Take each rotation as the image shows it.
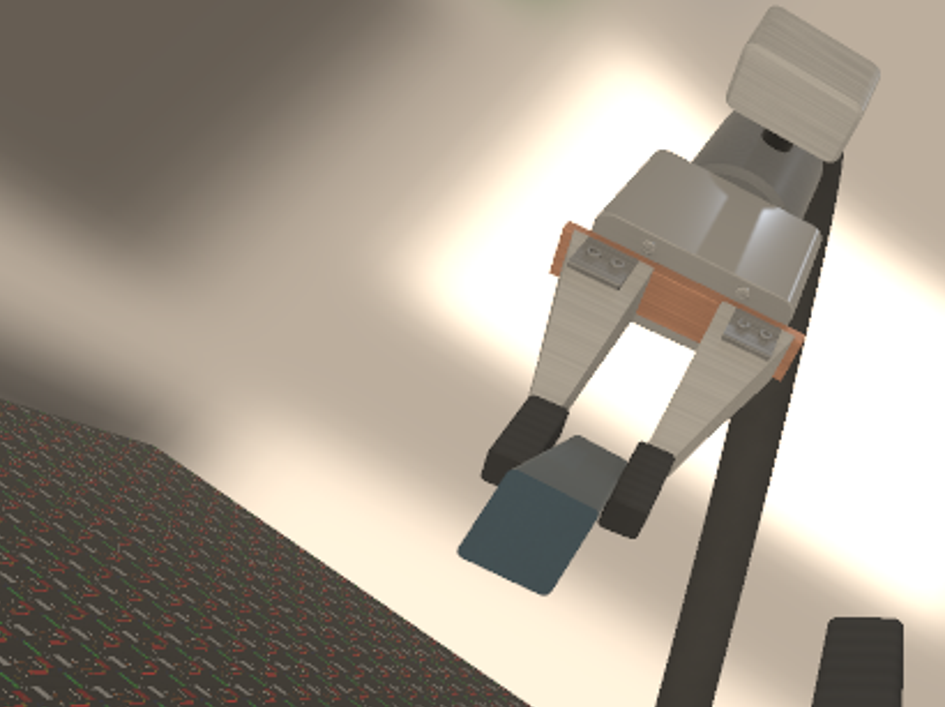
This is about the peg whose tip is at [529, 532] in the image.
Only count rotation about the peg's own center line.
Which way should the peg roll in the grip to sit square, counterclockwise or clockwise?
Counterclockwise
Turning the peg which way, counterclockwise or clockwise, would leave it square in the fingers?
Counterclockwise
